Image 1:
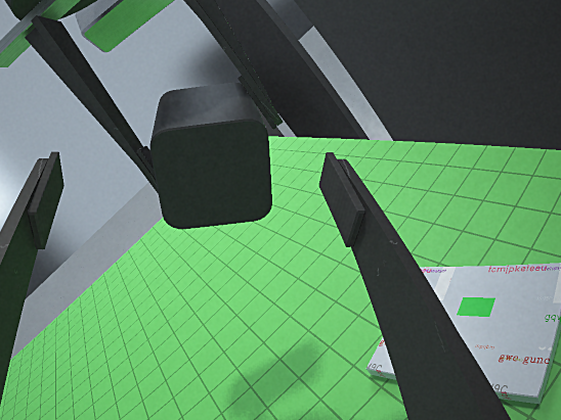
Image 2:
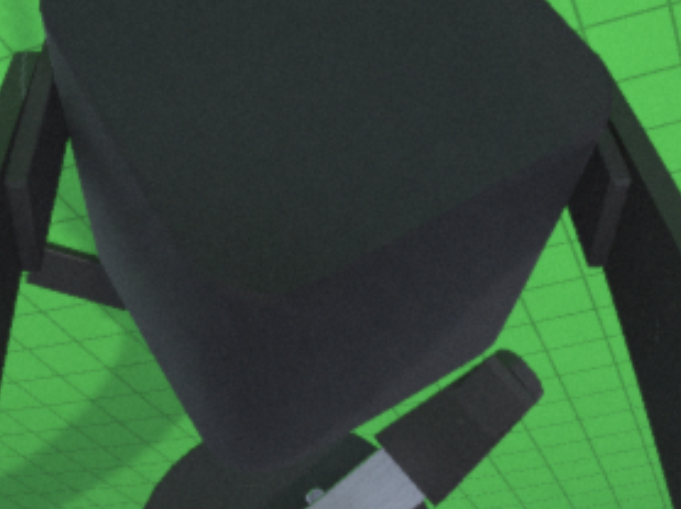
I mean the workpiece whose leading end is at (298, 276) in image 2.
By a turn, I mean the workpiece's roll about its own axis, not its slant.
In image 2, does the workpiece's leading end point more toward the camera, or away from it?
Away
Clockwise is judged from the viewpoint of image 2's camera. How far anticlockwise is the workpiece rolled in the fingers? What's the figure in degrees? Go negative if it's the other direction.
+30
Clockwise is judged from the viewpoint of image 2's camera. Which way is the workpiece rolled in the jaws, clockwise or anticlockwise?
Anticlockwise
